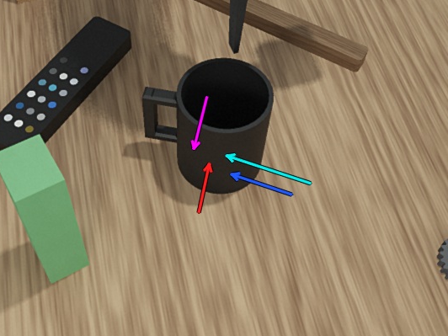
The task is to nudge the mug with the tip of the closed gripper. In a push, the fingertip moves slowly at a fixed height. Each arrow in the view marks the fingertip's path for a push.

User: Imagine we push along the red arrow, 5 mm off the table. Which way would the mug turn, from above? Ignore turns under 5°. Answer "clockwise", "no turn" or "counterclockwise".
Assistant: no turn
